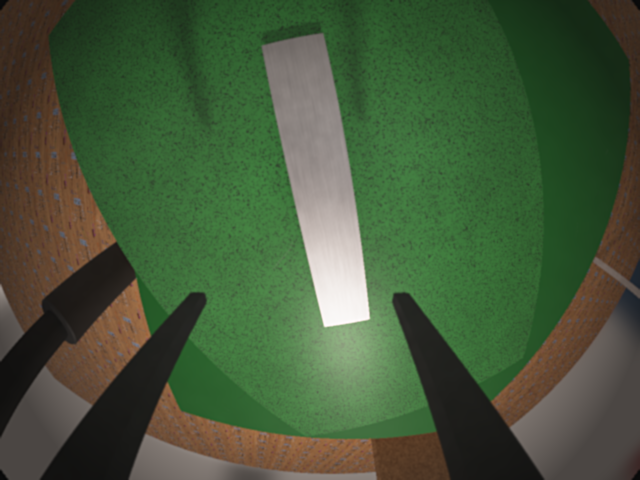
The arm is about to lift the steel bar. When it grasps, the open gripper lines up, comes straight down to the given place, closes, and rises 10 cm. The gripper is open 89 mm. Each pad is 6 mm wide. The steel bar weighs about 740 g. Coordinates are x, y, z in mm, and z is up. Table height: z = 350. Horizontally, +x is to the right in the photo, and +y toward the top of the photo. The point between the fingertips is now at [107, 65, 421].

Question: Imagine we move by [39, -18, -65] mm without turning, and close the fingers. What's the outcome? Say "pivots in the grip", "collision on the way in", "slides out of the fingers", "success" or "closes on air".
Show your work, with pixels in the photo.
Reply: Open fingertips: [295, 264] and [414, 261]
Their height above the table: 5 mm
Way in: clear.
The fingers overlap it by 7 mm from their tips.
Width at the pads: 39 mm
Once gripped, the pads press on it about 15° from head-on.
Weight: about 740 g
Center of mass: [324, 196], 50 mm horizontally from the middle of where it's gripped
That's more twist than the pads can resist.
Answer: pivots in the grip

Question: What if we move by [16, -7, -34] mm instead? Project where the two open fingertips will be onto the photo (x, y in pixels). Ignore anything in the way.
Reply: [252, 274] and [400, 272]

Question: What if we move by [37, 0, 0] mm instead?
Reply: [280, 299] and [459, 291]

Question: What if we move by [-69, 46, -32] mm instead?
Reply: [122, 197] and [250, 184]

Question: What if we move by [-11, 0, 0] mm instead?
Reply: [187, 295] and [370, 298]

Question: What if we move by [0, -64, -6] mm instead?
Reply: [235, 367] and [372, 368]

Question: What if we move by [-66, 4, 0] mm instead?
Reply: [111, 280] and [248, 290]

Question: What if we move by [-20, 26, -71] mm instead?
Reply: [212, 204] and [338, 201]

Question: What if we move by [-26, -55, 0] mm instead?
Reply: [193, 360] and [332, 370]
